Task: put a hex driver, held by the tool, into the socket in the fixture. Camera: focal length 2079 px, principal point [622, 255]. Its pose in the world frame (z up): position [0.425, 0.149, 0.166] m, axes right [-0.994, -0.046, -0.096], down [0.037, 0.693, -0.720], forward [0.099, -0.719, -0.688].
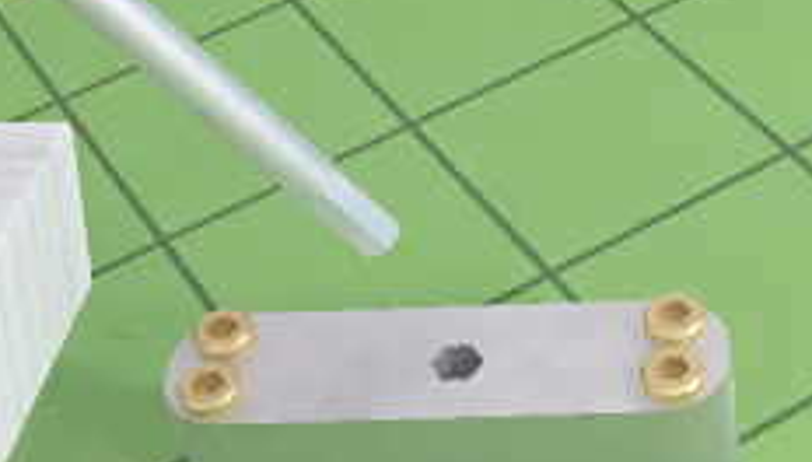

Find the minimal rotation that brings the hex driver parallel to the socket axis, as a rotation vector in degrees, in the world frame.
[2, -31, 0]
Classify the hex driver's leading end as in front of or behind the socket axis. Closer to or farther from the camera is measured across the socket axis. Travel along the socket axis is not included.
Behind
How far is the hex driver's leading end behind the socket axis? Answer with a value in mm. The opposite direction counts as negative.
8
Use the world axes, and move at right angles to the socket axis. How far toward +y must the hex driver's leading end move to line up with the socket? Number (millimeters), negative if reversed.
6
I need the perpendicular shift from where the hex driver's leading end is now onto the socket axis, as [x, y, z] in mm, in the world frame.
[-6.4, 6.3, 0.0]
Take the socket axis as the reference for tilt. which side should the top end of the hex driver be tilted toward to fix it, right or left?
right
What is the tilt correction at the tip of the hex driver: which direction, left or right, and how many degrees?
Left, 30.8°
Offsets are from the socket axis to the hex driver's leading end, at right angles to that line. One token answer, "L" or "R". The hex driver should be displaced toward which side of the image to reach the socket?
R
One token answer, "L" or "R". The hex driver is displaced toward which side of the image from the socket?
L
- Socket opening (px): [457, 362]
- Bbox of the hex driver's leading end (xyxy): [365, 221, 402, 260]
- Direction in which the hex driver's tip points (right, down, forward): [0.60, 0.57, 0.56]
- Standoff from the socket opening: 11 mm
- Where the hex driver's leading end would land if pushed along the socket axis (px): [403, 320]
